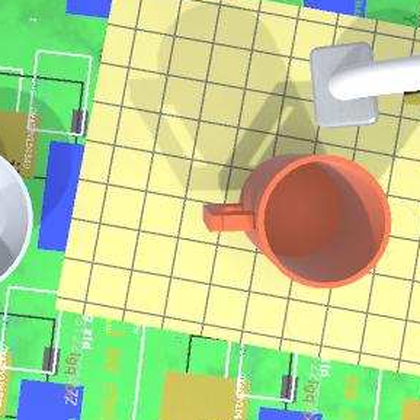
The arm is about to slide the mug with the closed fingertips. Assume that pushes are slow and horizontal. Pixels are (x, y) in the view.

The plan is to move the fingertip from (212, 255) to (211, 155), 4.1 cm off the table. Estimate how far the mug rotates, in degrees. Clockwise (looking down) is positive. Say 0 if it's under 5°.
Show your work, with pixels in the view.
In the view, it goes mostly up.
The center of mass is at (295, 213).
The push's line passes left of the center of mass.
Pushing up, left of the center of mass, turns it clockwise.
Answer: 50
